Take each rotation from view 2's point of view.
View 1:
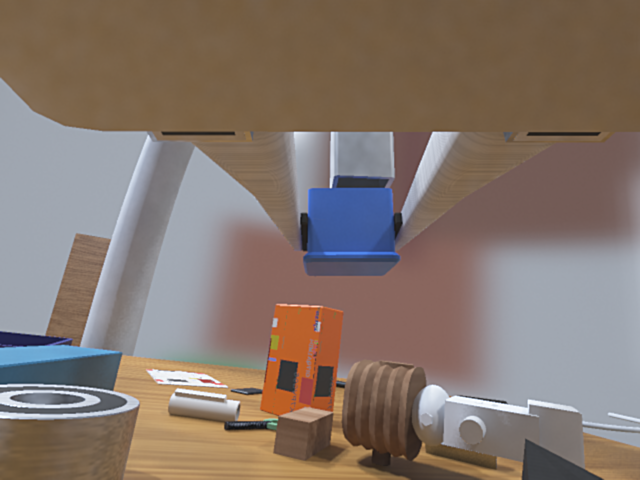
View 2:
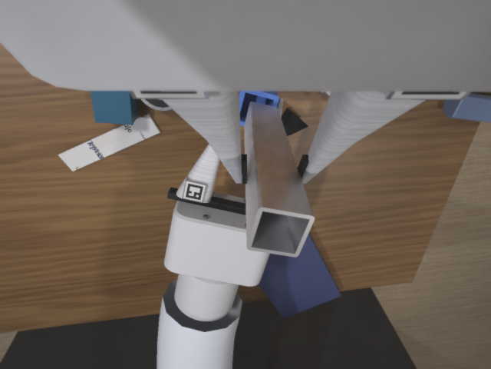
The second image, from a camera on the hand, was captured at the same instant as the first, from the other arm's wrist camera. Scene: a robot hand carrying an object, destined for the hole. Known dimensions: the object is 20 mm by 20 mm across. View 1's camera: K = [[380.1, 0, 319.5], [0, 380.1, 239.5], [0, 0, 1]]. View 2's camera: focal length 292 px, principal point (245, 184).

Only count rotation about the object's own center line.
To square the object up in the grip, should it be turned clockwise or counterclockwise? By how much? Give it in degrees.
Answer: Counterclockwise, 12.7°
